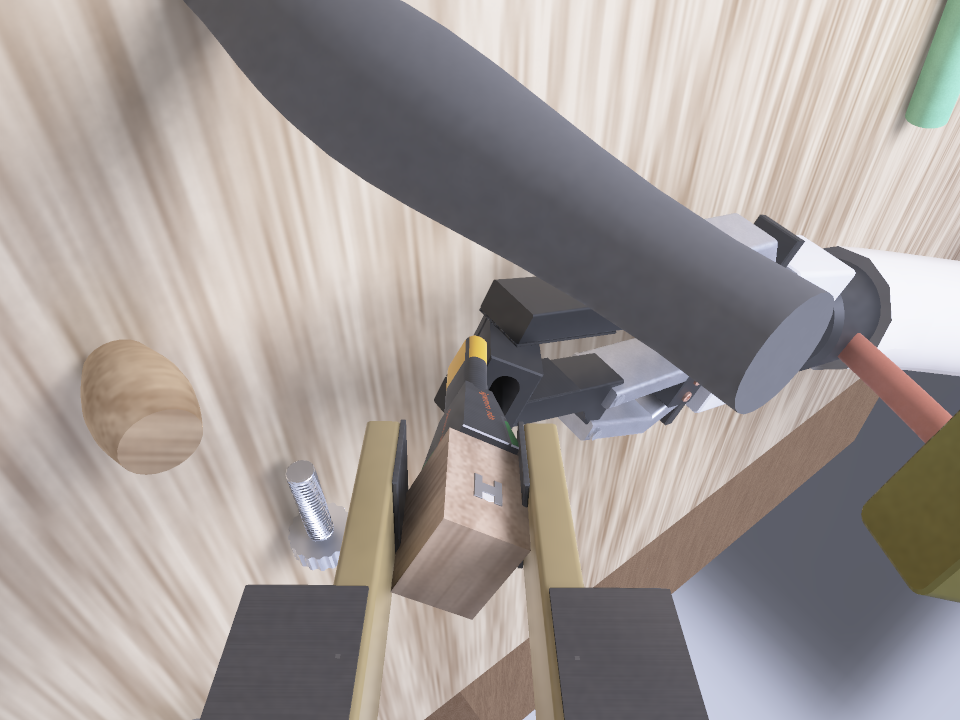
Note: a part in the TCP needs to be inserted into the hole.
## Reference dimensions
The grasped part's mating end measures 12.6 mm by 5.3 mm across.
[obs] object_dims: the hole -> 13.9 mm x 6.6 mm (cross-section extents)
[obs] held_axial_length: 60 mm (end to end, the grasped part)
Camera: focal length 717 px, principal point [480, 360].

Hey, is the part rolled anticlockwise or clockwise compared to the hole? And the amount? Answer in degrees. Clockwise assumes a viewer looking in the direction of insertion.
Clockwise, 4°
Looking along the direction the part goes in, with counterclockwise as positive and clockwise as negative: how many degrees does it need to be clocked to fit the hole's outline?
4°
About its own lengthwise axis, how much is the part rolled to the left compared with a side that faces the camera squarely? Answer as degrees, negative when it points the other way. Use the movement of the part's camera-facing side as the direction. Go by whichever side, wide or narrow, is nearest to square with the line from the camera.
-26
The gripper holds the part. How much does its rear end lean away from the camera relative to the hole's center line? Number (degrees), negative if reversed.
1
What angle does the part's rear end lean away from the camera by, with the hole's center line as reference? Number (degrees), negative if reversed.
1
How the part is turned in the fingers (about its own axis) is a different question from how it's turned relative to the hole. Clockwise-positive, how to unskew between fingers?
-27°
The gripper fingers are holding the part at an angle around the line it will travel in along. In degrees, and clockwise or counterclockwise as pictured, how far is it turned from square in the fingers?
27 degrees, clockwise
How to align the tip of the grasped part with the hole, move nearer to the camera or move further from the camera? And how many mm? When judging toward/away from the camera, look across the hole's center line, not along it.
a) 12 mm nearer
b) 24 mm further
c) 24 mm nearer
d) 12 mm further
d
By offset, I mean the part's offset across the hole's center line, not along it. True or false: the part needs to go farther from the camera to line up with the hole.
True
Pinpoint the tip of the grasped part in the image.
[467, 356]
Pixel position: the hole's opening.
[498, 399]
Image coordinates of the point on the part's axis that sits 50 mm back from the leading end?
[460, 525]
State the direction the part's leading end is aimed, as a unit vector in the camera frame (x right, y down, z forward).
[0.01, -0.56, 0.83]
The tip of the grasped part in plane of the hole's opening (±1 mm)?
Yes
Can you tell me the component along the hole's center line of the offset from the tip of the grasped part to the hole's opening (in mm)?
0 mm
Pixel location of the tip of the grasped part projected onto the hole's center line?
[498, 400]
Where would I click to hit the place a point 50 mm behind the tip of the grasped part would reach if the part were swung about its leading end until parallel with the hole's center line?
[463, 520]
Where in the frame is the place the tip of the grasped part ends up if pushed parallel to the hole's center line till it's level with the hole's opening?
[467, 356]
